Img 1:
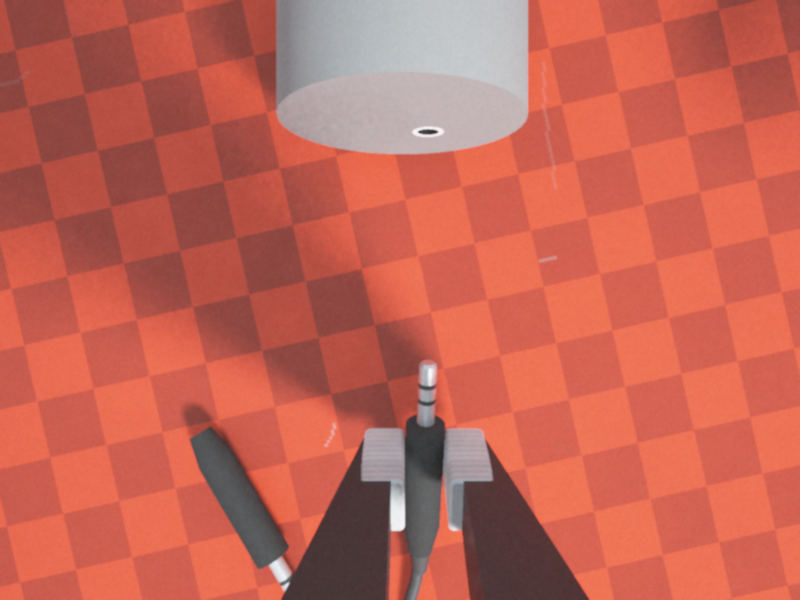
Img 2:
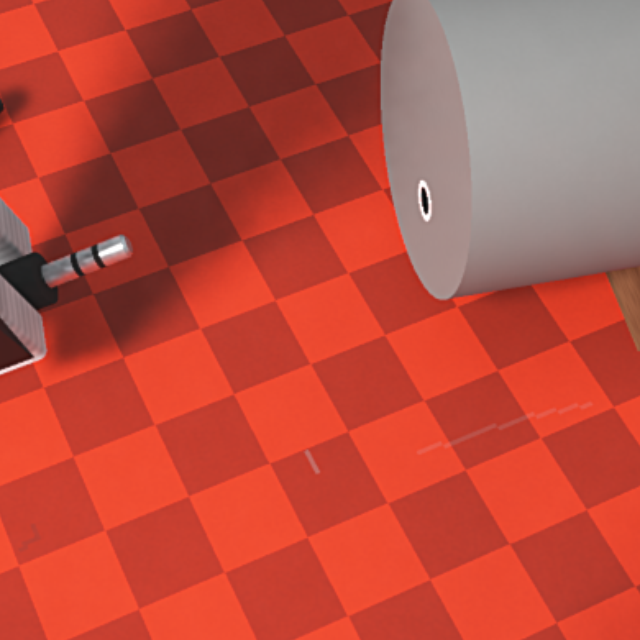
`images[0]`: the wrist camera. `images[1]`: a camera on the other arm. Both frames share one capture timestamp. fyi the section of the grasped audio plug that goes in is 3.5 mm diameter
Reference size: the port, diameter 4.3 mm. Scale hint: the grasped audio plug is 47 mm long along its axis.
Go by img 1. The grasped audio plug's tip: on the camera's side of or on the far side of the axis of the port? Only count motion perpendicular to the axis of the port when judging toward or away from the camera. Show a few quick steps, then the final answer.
Img 1: leading end at (428, 362), port at (428, 131)
Img 2: leading end at (128, 244), port at (424, 200)
Let g be the gap along the axis, d the offset away from img 1's camera, and s the offset to the right in img 1
s ≈ 0.1 mm
In img 1 it looks 42.8 mm out along the axis: 0.96 g + 0.29 d = 42.8
In img 2 it looks -0.5 mm across the axis (down is positive): 0.64 d + 0.77 s = -0.5
Solving: g = 44.9 mm, d = -0.9 mm
Answer: Camera's side
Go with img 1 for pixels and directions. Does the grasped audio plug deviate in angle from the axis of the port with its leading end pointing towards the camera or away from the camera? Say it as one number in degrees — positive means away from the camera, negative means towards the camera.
-21
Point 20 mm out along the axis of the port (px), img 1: (428, 234)
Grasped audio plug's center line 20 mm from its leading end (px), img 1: (424, 449)
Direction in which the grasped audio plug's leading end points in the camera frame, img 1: [0.02, -0.93, -0.37]
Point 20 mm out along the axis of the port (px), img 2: (295, 221)
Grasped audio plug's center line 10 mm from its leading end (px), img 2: (68, 268)
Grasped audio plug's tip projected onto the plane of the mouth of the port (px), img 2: (425, 196)
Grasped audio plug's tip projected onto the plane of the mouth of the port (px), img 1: (428, 130)
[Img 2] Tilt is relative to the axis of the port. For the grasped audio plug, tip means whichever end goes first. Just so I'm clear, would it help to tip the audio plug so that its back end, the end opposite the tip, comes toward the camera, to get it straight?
Yes
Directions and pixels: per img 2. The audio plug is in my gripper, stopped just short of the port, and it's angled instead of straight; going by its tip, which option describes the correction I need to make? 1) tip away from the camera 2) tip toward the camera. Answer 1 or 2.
1
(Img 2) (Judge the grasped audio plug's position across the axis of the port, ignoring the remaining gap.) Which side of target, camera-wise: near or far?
Near.
